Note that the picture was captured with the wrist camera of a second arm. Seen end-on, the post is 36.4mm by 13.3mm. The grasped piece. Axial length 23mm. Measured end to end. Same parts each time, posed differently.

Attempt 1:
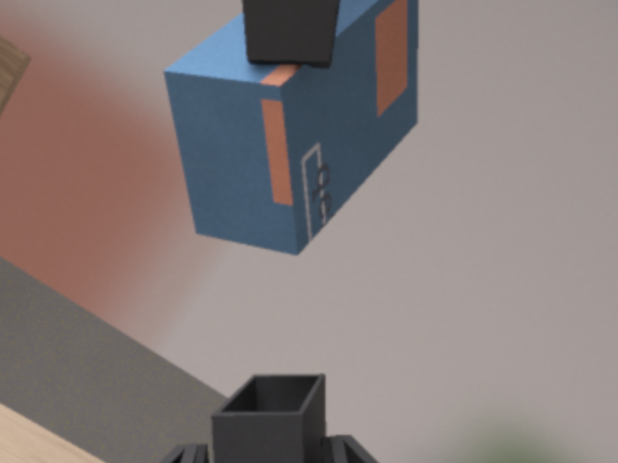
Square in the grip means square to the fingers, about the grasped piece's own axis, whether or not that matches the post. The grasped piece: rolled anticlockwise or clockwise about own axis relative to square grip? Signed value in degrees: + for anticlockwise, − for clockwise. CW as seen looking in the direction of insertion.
-27
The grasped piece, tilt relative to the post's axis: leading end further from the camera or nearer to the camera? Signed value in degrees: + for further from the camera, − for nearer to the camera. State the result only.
31
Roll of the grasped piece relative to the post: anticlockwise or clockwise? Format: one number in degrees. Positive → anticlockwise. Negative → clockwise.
-24
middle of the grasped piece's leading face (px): (312, 177)
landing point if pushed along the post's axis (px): (317, 391)

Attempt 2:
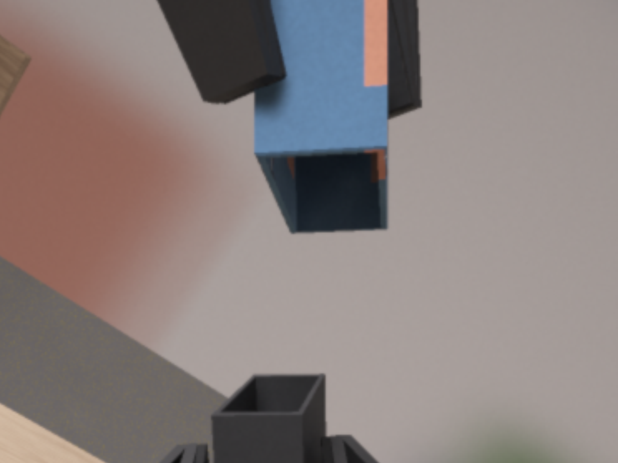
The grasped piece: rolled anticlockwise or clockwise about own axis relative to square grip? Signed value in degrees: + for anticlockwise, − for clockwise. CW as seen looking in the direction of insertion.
23
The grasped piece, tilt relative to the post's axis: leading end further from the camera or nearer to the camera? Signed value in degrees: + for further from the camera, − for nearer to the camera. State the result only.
-15
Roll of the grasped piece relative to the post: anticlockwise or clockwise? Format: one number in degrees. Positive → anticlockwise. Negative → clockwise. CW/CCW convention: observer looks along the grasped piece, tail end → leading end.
1
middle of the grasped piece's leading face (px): (330, 198)
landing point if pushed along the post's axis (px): (333, 395)

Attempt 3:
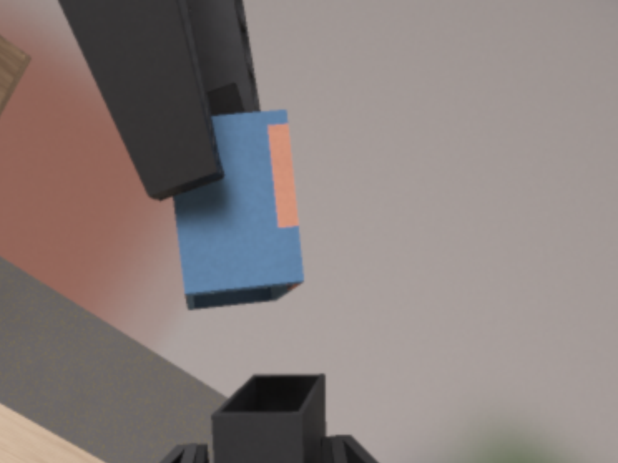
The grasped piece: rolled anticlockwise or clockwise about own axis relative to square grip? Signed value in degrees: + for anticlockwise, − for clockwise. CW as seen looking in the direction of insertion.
14
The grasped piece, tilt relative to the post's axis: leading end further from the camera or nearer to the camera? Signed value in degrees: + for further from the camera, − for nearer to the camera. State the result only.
-7
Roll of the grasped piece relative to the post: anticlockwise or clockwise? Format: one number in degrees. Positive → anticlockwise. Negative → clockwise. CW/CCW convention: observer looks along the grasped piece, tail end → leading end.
14
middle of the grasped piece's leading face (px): (238, 298)
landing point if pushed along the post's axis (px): (242, 390)

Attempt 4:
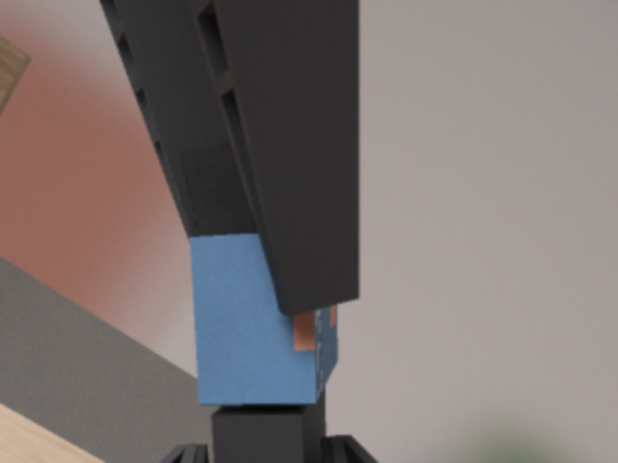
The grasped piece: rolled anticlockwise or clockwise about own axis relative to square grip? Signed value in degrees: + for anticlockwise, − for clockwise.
-24
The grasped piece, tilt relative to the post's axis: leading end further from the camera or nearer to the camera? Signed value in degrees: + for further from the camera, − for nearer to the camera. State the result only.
0
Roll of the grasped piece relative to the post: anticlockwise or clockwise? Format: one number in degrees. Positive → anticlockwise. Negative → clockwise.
0
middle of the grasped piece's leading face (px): (277, 381)
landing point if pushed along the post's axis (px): (277, 392)
